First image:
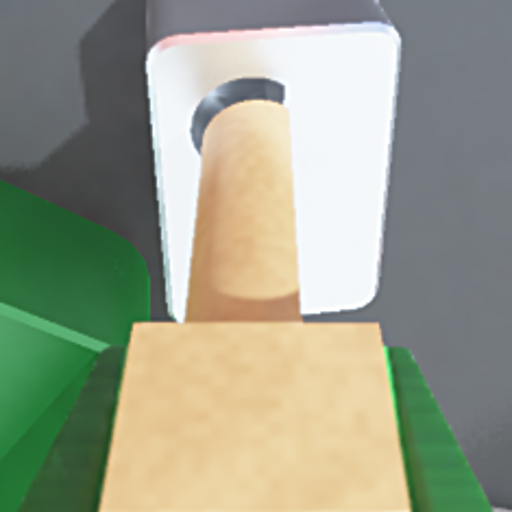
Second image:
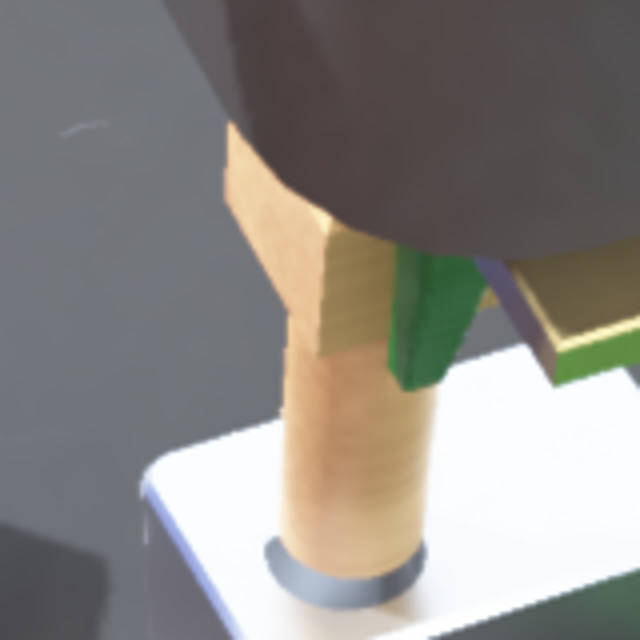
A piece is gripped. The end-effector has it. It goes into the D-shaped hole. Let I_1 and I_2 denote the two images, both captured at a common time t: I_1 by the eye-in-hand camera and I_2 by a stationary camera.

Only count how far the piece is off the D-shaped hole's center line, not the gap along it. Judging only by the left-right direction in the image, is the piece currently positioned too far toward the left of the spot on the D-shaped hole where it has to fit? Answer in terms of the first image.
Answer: No
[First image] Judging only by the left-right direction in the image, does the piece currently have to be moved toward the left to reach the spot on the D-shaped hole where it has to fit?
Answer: Yes
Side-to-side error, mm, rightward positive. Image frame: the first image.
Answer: 0.8 mm
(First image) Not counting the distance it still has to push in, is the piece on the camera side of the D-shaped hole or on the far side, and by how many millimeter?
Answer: On the far side, 1.1 mm.
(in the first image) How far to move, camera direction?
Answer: 1.1 mm toward the camera.
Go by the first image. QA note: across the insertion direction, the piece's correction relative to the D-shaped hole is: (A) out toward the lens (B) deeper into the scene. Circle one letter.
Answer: A
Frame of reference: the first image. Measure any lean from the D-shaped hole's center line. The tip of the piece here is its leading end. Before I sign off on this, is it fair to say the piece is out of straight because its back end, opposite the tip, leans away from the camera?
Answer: No
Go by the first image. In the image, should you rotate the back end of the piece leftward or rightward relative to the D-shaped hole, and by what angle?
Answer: Rightward, 7°
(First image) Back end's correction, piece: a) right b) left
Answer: a
